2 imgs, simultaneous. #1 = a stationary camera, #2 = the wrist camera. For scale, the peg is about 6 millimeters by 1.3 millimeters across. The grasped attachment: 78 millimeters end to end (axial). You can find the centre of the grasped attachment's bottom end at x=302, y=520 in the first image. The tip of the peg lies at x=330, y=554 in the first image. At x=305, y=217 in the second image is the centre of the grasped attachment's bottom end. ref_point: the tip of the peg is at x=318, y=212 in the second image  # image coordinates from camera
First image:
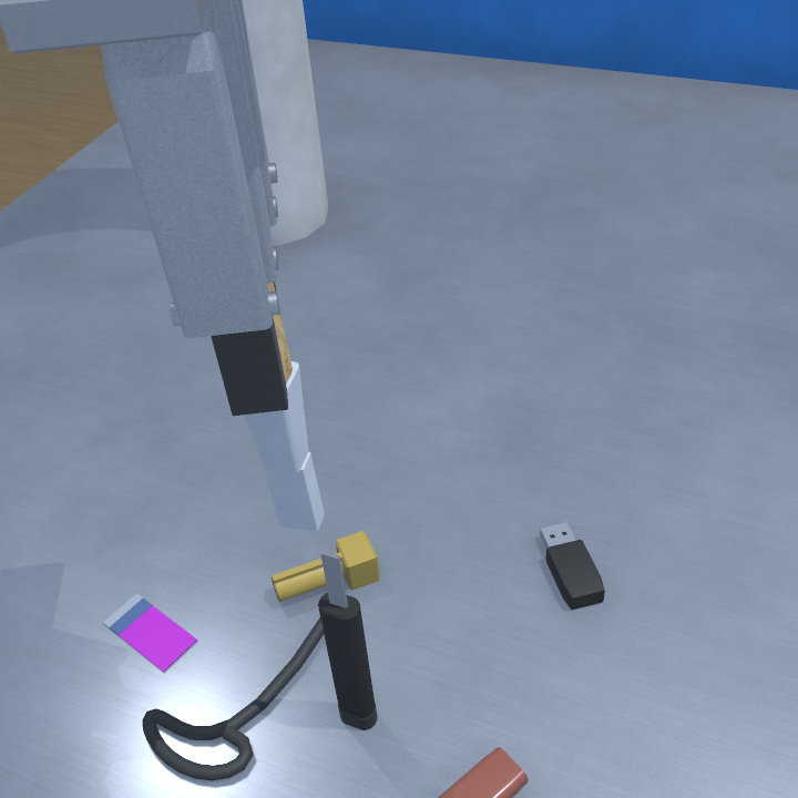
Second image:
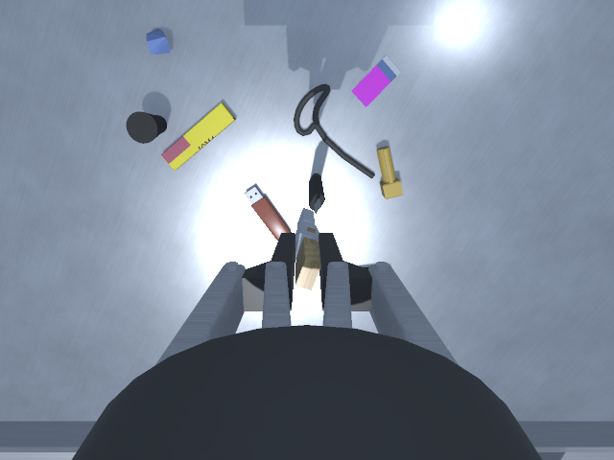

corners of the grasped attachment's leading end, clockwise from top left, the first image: x=287, y=509, x=325, y=514, x=318, y=532, x=279, y=527
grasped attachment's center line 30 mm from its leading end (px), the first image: x=282, y=441
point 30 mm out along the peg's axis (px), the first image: x=318, y=486
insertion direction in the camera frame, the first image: [0.06, 0.74, 0.67]
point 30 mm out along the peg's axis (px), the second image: x=319, y=228
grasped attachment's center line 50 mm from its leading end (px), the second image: x=306, y=249
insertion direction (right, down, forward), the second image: [0.00, -0.34, 0.94]
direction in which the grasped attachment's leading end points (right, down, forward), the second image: [-0.02, -0.31, 0.95]
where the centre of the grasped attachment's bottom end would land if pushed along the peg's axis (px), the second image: x=305, y=205
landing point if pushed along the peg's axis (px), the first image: x=314, y=578

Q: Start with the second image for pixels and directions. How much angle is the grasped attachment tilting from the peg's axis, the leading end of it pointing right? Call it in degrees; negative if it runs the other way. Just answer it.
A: -1

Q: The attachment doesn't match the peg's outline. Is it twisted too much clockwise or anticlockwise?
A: anticlockwise

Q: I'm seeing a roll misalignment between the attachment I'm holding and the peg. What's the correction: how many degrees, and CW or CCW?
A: 9° CW

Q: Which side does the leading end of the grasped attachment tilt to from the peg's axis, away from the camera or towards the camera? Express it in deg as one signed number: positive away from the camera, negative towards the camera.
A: +2

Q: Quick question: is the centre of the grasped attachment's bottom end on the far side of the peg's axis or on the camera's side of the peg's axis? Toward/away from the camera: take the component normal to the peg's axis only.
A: camera's side

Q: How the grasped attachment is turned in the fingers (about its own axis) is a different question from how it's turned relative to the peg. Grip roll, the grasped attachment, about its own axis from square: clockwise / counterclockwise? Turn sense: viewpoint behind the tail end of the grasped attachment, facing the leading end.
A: clockwise

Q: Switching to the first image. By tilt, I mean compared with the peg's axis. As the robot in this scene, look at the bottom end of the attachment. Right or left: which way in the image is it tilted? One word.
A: right

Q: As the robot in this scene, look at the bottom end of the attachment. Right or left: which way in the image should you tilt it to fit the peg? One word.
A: left
